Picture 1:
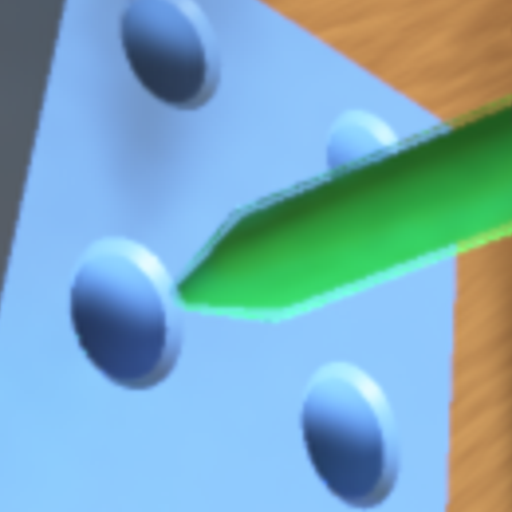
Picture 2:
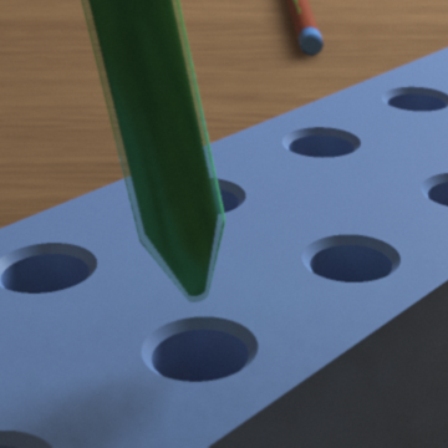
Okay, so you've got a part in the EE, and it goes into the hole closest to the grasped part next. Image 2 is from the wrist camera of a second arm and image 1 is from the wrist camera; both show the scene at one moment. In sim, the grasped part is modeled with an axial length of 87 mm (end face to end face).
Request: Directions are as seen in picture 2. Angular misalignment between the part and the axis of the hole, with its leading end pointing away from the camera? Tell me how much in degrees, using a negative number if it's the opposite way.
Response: -2

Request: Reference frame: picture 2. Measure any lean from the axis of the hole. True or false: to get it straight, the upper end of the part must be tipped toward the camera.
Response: True

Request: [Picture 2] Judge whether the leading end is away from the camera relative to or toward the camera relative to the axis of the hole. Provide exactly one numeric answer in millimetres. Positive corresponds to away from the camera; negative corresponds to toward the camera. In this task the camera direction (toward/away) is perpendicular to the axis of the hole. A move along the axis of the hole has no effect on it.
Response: 0

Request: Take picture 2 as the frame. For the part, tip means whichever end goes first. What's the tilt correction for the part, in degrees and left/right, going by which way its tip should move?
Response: 10° left

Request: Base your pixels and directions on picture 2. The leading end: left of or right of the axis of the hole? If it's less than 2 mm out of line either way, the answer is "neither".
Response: neither

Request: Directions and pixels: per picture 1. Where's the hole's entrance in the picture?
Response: (127, 312)

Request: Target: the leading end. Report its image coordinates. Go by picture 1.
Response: (178, 295)

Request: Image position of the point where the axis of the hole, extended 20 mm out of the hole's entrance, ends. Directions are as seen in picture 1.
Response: (259, 257)

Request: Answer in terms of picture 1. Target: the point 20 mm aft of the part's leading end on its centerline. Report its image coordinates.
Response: (338, 232)

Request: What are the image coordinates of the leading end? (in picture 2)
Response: (197, 296)

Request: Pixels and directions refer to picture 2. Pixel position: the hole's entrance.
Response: (200, 347)

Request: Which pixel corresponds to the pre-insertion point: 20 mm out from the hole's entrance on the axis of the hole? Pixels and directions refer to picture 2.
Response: (198, 215)

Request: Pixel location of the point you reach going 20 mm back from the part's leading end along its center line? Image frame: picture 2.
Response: (167, 160)

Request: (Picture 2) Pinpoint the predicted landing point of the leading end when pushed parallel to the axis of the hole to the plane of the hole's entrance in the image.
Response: (198, 345)

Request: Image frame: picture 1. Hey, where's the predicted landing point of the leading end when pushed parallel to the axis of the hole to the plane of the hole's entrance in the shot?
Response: (130, 315)
